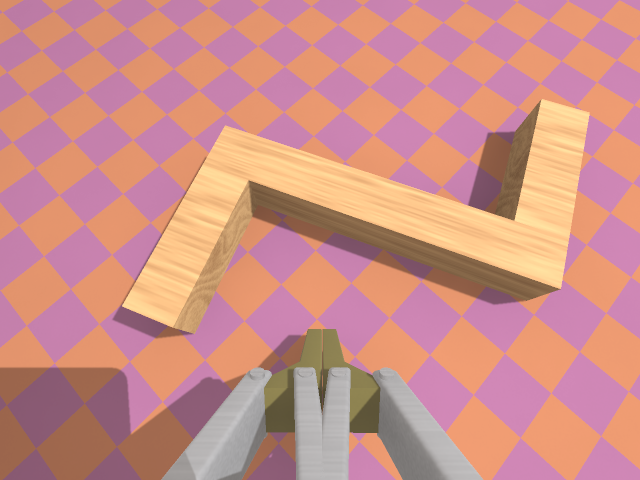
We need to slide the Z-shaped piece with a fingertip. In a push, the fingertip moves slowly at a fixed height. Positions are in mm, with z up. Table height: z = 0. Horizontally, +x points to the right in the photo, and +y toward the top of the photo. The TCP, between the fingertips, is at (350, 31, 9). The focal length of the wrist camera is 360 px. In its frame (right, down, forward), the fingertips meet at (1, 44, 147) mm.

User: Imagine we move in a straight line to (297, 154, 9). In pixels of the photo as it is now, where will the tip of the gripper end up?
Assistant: (220, 102)

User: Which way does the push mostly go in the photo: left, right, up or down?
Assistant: up

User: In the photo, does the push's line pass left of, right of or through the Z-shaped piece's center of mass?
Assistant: Left of it

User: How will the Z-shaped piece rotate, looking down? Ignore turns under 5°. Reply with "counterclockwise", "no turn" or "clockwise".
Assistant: clockwise

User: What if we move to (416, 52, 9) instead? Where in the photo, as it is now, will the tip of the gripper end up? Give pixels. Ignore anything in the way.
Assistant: (475, 295)

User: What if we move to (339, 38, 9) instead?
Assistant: (295, 328)

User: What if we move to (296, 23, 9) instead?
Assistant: (186, 368)

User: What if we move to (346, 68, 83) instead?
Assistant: (305, 174)
